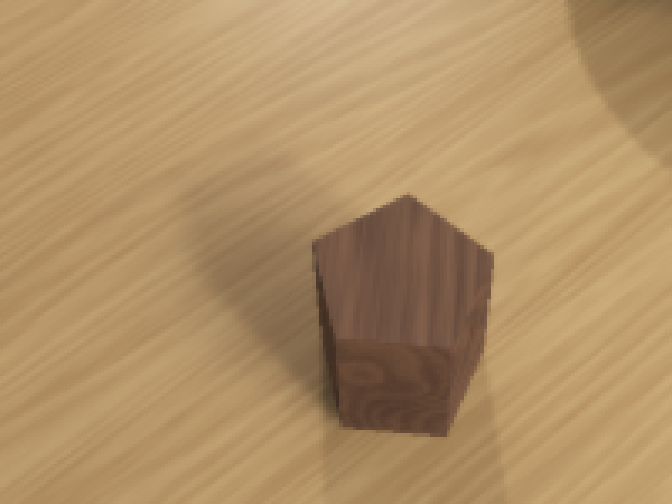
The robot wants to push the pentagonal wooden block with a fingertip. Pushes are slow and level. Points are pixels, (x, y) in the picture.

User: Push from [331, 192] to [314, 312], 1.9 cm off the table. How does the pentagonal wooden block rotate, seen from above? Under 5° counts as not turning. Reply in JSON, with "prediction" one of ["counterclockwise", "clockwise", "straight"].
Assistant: {"prediction": "counterclockwise"}
